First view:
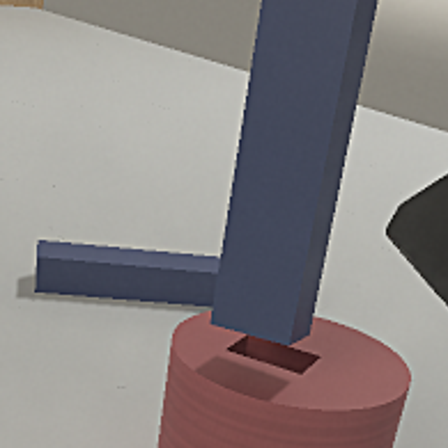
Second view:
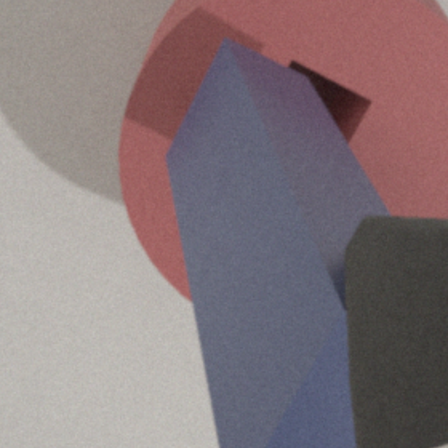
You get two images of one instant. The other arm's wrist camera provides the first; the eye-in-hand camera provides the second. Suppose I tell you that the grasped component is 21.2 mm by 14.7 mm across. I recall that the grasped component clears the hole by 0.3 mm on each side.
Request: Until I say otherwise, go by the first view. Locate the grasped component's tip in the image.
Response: [260, 329]

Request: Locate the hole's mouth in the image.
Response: [273, 353]

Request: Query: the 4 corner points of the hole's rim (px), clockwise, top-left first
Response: [225, 349], [248, 333], [321, 356], [301, 374]

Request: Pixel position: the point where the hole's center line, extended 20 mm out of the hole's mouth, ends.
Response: [287, 281]

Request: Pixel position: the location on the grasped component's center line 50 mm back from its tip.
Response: [298, 119]

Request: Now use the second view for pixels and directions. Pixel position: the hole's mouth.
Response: [301, 137]

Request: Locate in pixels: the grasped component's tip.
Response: [235, 116]

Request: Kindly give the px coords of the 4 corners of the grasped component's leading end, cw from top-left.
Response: [224, 36], [306, 77], [245, 193], [165, 156]

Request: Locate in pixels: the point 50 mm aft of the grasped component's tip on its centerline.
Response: [274, 219]

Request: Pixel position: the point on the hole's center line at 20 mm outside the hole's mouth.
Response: [303, 171]

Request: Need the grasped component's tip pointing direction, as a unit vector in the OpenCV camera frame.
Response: [-0.08, -0.44, 0.90]

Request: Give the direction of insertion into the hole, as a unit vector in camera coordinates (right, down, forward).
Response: [0.04, -0.42, 0.91]

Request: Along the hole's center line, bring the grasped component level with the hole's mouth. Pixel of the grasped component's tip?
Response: [236, 101]

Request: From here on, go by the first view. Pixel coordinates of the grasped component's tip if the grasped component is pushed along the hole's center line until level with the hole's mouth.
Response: [253, 367]

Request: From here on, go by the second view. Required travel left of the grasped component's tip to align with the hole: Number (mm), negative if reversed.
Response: -10.8

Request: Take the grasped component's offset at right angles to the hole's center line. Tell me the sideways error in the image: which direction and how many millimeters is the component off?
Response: Left, 10.8 mm

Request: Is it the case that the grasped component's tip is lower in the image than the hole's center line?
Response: no

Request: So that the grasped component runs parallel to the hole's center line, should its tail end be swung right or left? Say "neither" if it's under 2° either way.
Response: left

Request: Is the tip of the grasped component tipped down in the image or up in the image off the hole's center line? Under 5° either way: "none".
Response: none

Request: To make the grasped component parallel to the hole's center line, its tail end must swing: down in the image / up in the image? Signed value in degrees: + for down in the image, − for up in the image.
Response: -1
